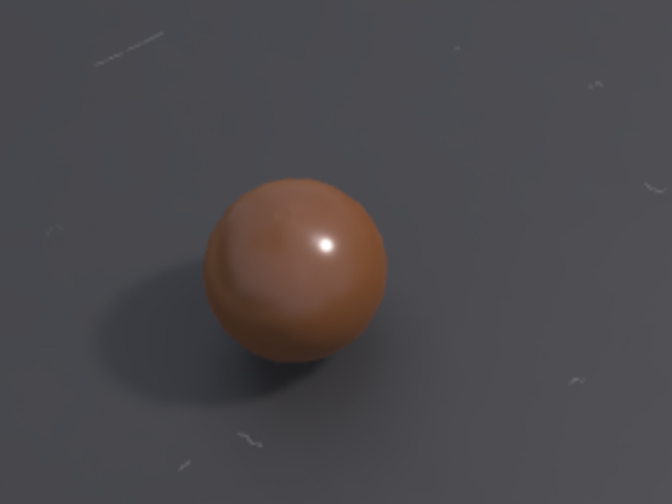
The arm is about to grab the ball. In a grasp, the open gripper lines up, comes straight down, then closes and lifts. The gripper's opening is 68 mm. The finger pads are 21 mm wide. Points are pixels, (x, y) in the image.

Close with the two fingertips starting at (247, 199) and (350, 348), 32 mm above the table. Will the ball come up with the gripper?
Yes
